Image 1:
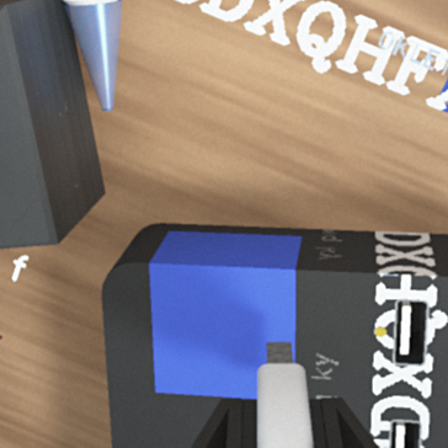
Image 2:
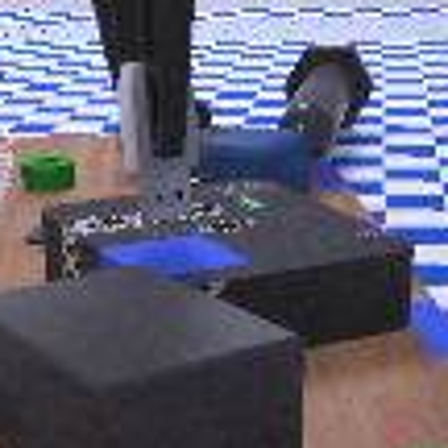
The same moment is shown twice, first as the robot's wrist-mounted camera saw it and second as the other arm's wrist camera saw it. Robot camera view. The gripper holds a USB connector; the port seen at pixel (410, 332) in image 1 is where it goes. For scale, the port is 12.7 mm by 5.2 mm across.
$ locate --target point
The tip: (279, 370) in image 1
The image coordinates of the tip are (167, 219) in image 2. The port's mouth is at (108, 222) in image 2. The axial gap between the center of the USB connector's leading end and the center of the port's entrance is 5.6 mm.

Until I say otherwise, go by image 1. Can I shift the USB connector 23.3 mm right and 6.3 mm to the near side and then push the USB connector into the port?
No. Swing the USB connector's tail end 7° left, pivoting on its tip. Then make that move, and slide it straight in.
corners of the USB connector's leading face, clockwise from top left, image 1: (266, 341), (291, 340), (291, 400), (266, 400)
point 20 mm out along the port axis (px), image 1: (417, 396)
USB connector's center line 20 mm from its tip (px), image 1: (282, 439)
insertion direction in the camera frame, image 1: [0.12, -0.28, 0.95]
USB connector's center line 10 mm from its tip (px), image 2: (163, 177)
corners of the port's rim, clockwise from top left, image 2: (81, 223), (127, 217), (135, 221), (89, 228)
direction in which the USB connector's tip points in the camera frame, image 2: [0.09, 0.94, 0.33]
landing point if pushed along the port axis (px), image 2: (167, 241)
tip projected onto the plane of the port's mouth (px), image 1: (282, 354)

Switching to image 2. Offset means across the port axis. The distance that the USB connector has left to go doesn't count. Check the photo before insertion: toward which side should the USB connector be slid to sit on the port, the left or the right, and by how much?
The left, 14.7 mm

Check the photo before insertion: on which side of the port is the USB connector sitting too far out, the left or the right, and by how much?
The right, 14.7 mm
